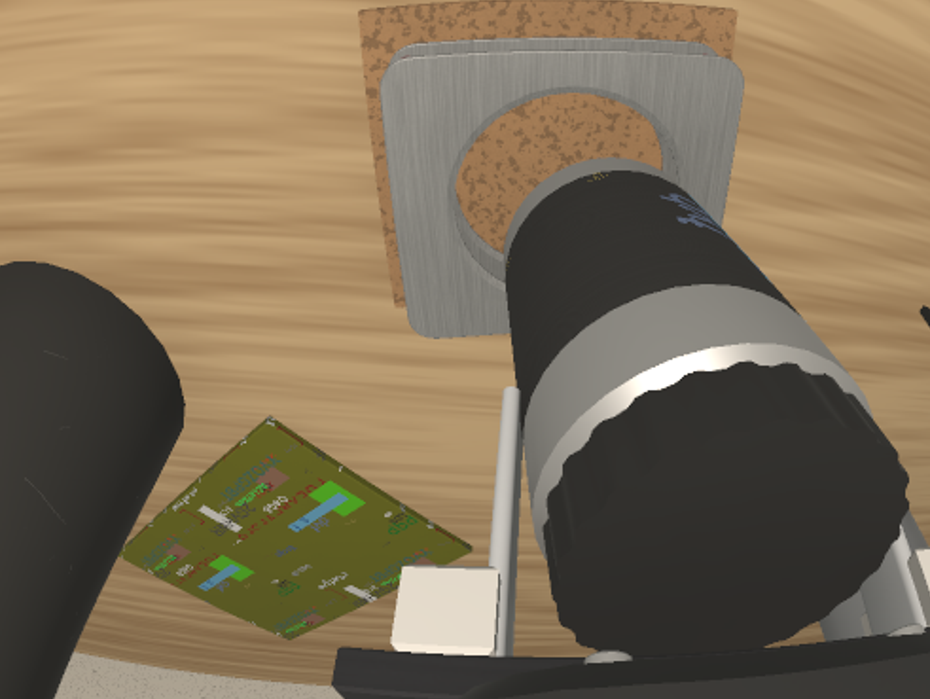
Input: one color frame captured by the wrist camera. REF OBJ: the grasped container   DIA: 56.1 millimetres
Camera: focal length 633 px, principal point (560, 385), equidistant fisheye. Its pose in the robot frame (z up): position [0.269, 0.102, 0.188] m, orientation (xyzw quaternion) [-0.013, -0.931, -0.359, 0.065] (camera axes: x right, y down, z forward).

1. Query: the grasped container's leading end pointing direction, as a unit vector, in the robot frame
[-0.01, 0.12, -0.99]
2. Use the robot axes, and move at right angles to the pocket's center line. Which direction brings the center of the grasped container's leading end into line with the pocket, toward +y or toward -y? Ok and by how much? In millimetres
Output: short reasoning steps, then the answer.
Move to the right ≈ -4.5 mm, along [-0.94, -0.34, 0.00]
Move further from the camera ≈ -16.2 mm, along [-0.34, 0.94, 0.00]
y: -4.5 × -0.34 + -16.2 × 0.94 = -13.7 mm
=> 13.7 mm -y
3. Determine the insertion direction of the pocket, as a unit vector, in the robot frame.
[0.00, 0.00, -1.00]
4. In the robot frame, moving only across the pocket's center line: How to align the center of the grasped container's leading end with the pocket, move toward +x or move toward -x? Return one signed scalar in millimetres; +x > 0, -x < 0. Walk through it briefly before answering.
Move to the right ≈ -4.5 mm, along [-0.94, -0.34, 0.00]
Move further from the camera ≈ -16.2 mm, along [-0.34, 0.94, 0.00]
x: -4.5 × -0.94 + -16.2 × -0.34 = 9.7 mm
=> 9.7
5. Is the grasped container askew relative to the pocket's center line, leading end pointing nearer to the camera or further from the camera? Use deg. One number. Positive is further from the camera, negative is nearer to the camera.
7
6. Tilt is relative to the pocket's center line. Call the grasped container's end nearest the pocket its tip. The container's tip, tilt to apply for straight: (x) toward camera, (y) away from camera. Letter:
x
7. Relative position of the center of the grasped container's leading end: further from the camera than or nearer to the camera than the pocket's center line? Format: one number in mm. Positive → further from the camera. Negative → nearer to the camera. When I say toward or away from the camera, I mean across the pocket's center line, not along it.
16.2
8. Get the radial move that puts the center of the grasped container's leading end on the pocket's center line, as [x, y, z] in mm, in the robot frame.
[9.7, -13.7, 0.0]
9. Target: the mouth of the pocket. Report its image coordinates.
(569, 203)
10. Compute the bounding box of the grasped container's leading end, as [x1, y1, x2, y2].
[511, 163, 695, 335]
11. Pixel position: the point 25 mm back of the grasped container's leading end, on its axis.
(624, 294)
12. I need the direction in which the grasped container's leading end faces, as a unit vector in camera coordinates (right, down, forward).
[-0.12, -0.57, 0.81]
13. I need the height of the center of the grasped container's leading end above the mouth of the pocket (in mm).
4.3
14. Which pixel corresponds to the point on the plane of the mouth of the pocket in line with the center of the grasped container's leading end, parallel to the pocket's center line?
(602, 246)
